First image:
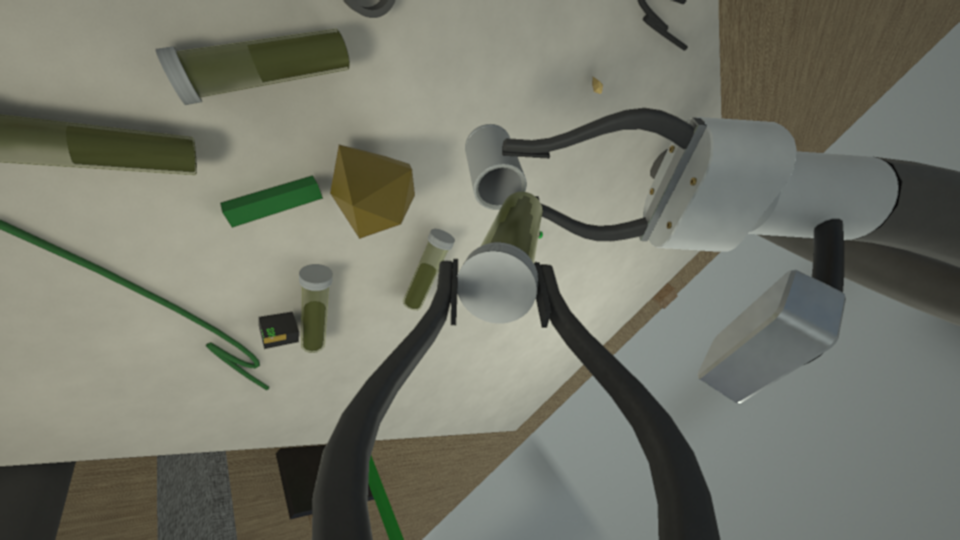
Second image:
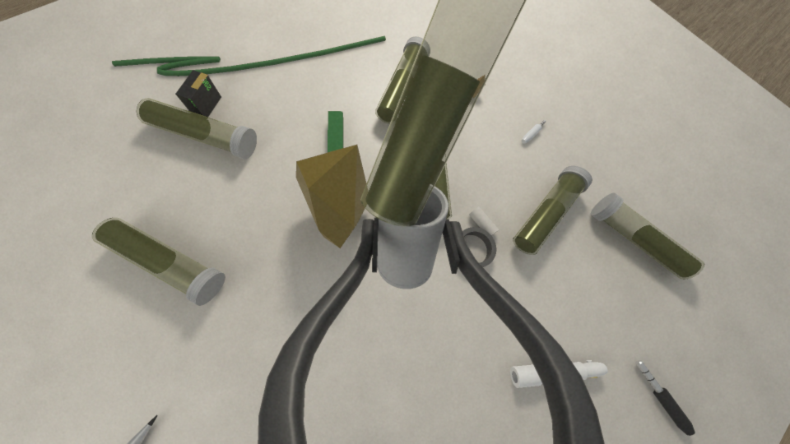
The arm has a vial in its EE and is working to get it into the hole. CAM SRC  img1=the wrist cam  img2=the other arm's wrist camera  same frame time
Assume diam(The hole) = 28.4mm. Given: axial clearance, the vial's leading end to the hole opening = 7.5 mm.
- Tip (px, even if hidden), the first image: (521, 211)
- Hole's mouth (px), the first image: (500, 188)
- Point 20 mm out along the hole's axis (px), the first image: (506, 207)
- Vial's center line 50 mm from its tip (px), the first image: (513, 237)
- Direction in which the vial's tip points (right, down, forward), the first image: [0.19, -0.42, 0.89]
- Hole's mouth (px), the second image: (413, 201)
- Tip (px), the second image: (388, 211)
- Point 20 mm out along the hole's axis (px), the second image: (418, 169)
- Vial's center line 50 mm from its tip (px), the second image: (438, 97)
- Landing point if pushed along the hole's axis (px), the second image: (387, 222)
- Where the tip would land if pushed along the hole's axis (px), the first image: (519, 204)

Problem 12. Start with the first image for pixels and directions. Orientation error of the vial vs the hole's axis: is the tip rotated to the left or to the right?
Right

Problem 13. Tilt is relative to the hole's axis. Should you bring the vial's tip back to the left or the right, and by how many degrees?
The left, 11°

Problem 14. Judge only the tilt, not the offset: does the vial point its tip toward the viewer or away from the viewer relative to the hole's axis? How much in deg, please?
Away, 26 deg

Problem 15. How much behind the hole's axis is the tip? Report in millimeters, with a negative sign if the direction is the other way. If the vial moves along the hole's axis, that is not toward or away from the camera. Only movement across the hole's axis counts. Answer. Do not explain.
17.0

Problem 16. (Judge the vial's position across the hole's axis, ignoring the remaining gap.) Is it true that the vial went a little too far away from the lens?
Yes

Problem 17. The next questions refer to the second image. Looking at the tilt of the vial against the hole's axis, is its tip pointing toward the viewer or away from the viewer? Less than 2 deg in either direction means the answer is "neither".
Toward

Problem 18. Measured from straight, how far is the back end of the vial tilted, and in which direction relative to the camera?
23°, away from the camera
